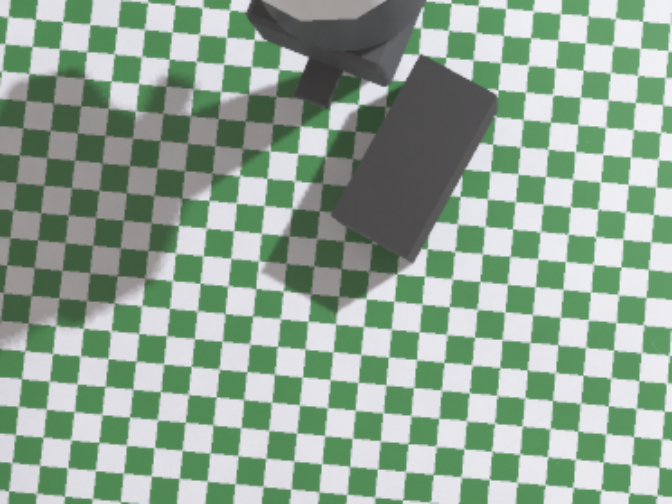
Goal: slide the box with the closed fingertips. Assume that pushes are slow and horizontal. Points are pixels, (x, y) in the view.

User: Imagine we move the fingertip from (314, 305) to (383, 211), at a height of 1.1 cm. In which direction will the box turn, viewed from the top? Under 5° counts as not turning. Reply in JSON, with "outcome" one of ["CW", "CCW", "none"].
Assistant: {"outcome": "none"}
